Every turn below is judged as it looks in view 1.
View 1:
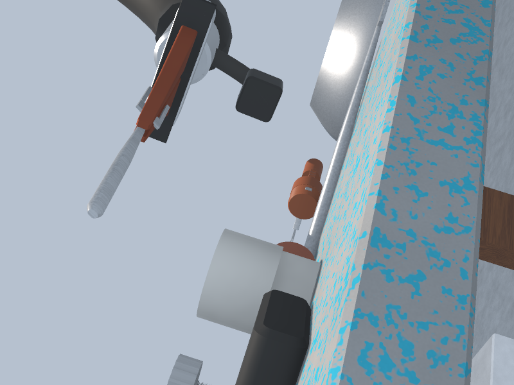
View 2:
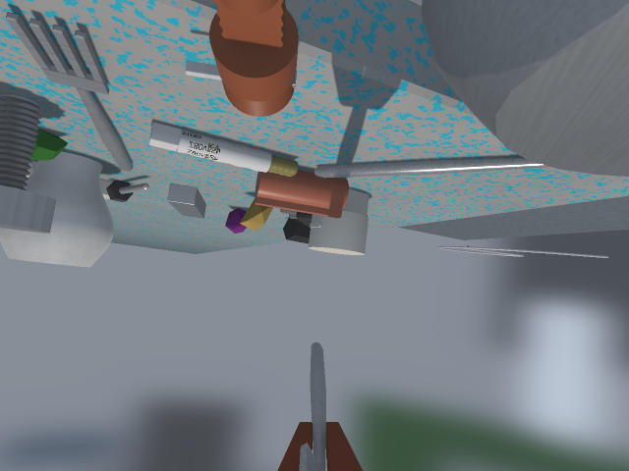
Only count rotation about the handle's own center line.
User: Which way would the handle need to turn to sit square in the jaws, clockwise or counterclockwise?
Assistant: Counterclockwise

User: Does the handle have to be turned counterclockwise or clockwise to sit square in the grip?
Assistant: Counterclockwise
